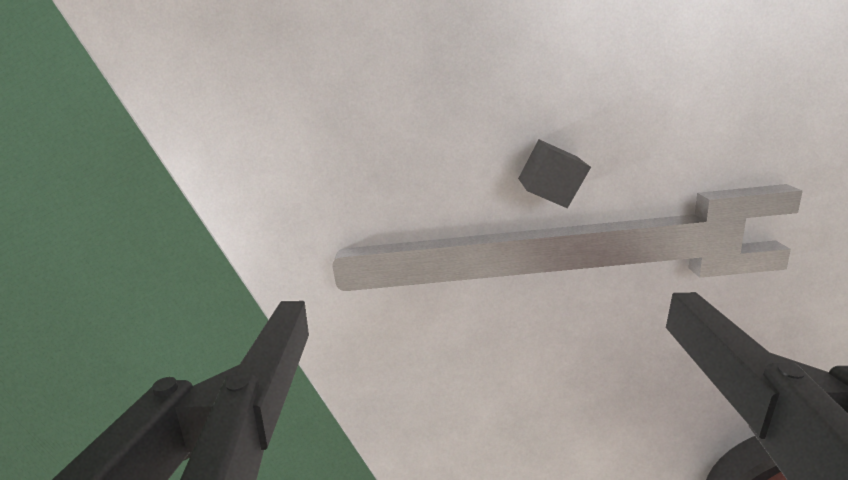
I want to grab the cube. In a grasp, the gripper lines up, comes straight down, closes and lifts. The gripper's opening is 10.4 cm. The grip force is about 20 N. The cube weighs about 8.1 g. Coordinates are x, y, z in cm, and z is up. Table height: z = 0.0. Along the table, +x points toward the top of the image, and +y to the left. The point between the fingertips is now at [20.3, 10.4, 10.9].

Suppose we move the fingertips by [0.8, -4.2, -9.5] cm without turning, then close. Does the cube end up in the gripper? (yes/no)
yes
